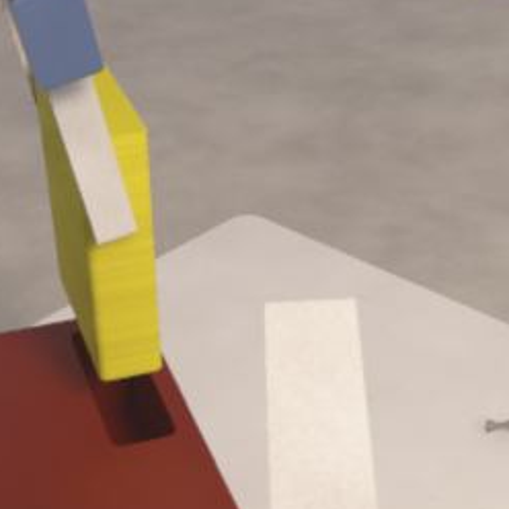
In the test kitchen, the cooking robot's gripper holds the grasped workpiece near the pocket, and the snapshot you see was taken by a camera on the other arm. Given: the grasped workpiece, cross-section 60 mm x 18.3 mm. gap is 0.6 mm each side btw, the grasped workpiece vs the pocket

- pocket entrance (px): (120, 380)
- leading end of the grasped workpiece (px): (108, 319)
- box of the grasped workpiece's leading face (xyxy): [58, 265, 163, 382]
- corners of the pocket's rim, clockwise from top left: (68, 333), (126, 321), (178, 434), (112, 448)
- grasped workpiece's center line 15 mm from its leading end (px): (103, 277)
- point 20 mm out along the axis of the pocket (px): (115, 326)
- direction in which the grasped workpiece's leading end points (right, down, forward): [0.01, 0.76, 0.65]
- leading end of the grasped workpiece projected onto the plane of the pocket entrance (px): (112, 363)
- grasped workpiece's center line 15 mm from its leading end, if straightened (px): (103, 277)

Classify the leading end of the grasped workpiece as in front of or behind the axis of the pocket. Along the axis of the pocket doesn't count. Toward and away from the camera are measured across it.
behind

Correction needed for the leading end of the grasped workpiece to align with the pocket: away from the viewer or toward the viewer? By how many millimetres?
9.0 mm toward

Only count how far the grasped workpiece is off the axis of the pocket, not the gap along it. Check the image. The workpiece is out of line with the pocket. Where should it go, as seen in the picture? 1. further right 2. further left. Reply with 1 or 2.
1

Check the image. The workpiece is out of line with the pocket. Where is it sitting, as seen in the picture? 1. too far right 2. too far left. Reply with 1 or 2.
2
